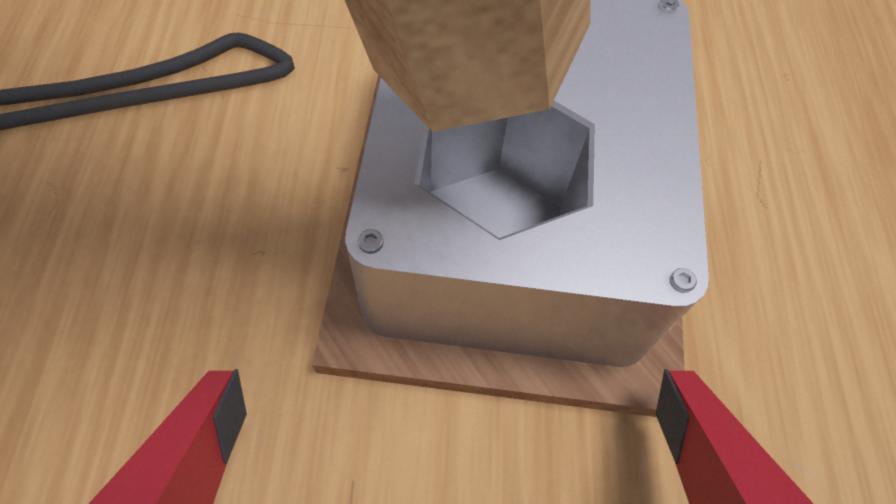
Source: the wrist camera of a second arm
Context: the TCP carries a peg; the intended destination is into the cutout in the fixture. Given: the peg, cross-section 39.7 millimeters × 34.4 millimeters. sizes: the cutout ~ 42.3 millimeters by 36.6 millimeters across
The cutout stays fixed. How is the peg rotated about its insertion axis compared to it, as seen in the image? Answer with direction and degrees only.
clockwise 18 degrees

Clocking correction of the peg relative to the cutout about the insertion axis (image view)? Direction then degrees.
CCW 18 deg

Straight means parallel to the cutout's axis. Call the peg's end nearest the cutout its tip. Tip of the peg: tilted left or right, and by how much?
Right by 13°

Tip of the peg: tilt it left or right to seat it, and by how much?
Left by 13°

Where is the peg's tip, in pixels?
(479, 47)

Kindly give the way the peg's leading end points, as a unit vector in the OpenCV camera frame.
[0.19, 0.46, 0.87]

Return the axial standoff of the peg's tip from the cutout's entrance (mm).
30

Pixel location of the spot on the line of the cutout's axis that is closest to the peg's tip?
(527, 52)

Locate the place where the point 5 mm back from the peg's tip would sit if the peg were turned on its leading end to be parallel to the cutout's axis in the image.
(481, 25)

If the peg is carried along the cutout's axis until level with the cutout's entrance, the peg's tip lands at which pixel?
(468, 148)
